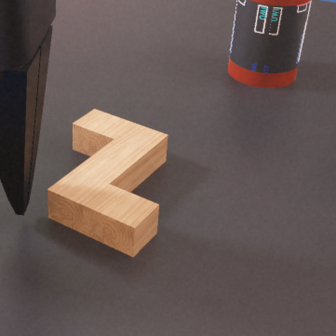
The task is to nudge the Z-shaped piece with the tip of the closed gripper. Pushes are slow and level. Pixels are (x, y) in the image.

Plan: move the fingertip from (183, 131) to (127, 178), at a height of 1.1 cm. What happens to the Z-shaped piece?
It slides, and turns clockwise by about 20° (seen from above).
